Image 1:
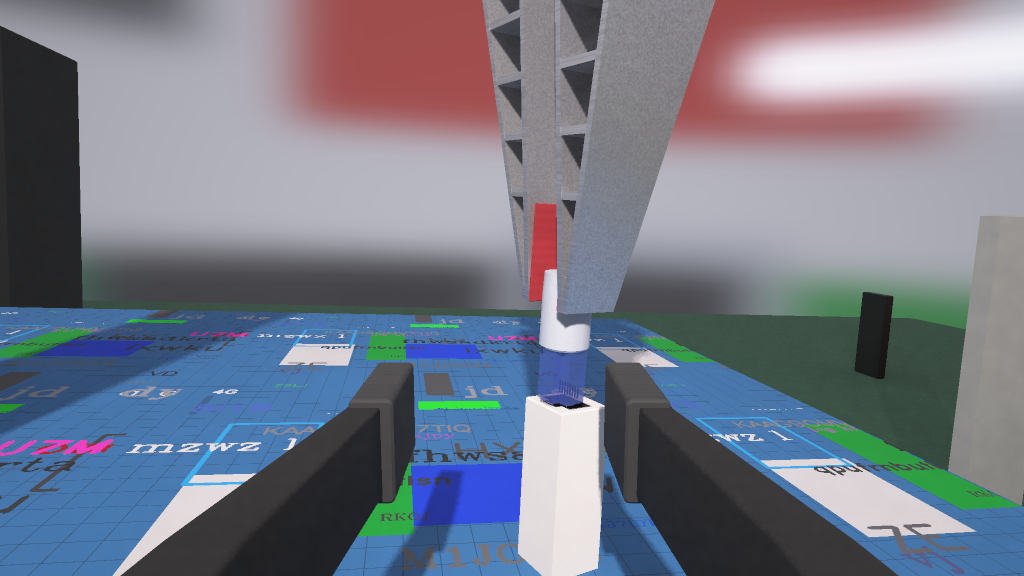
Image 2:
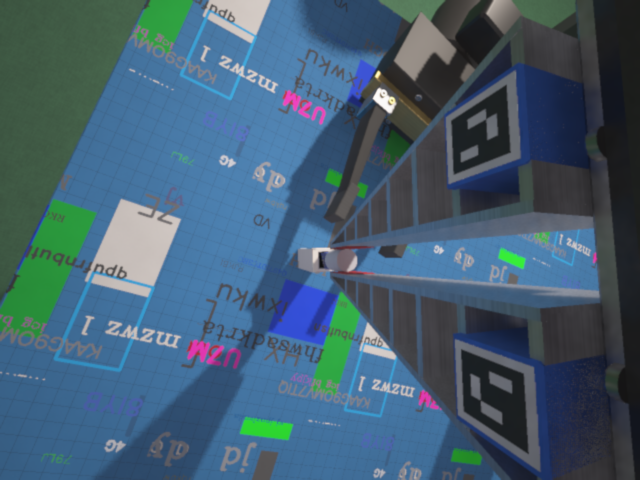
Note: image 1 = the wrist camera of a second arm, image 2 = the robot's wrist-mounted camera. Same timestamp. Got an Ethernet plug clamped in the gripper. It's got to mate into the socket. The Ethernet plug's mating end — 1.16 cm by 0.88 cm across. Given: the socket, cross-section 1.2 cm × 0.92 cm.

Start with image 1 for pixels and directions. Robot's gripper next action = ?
Swing the Ethernet plug's tail end 2° away from the camera, pivoting on its leading end. Twist it 9° clockwise, as seen from its tail end. Move the Ethernet plug 2 mm right and 1 mm away from the camera. Then slide it straight in.
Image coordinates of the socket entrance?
(566, 401)
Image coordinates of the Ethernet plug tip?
(560, 398)
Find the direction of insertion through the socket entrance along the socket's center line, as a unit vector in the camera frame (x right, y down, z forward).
[-0.05, 0.99, 0.10]
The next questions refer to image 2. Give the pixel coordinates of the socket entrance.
(323, 260)
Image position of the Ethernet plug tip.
(326, 260)
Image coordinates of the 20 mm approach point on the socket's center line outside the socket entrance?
(333, 261)
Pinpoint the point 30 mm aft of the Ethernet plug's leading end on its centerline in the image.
(343, 260)
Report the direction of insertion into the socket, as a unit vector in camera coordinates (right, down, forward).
[-0.30, 0.03, 0.95]
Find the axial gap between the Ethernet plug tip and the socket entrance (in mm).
1 mm
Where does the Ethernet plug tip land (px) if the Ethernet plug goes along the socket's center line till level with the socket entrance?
(326, 260)
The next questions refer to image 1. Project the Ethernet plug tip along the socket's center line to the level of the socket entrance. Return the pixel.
(559, 402)
